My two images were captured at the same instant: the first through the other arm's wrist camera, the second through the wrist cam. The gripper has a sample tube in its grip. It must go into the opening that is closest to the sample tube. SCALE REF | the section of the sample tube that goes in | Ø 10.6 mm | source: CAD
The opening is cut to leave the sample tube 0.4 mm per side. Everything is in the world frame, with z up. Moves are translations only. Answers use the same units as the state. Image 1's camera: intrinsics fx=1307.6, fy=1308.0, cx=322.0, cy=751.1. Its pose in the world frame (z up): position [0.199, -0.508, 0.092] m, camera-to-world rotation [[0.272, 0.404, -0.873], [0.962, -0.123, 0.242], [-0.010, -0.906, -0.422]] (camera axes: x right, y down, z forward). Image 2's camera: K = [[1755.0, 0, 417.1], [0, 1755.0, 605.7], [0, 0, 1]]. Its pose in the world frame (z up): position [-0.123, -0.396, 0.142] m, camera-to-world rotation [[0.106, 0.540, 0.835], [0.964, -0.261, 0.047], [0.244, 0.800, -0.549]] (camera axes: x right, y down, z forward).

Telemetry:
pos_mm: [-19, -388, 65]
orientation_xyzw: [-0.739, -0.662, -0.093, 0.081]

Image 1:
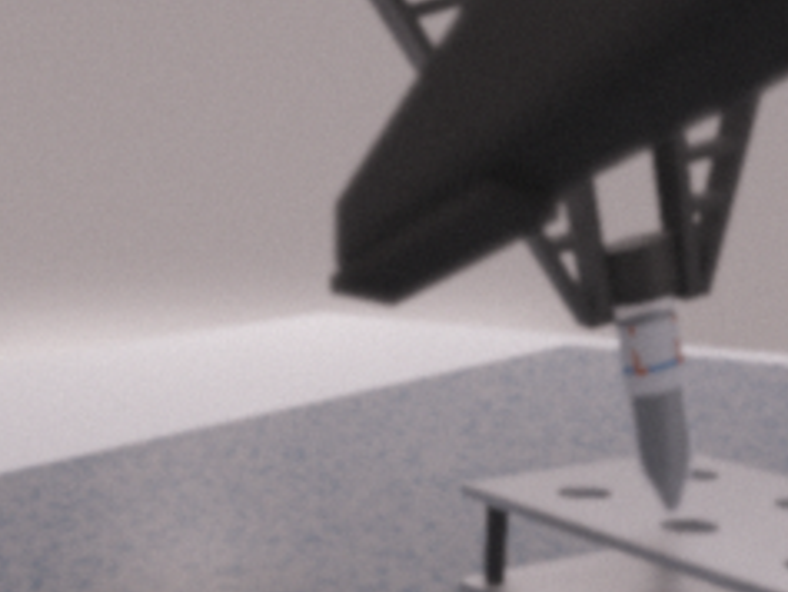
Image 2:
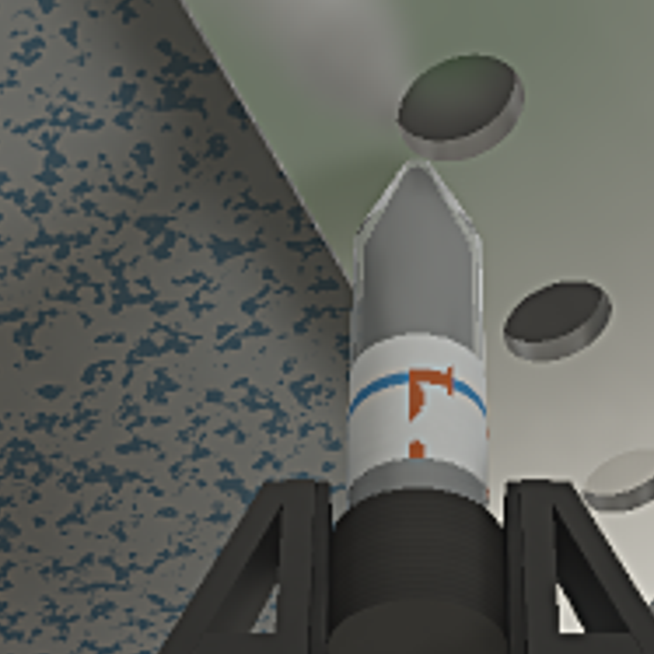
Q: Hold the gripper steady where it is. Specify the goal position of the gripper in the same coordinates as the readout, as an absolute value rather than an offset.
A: [-19, -388, 65]

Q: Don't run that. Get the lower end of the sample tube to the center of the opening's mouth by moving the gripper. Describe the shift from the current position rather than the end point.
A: [-2, 5, -4]
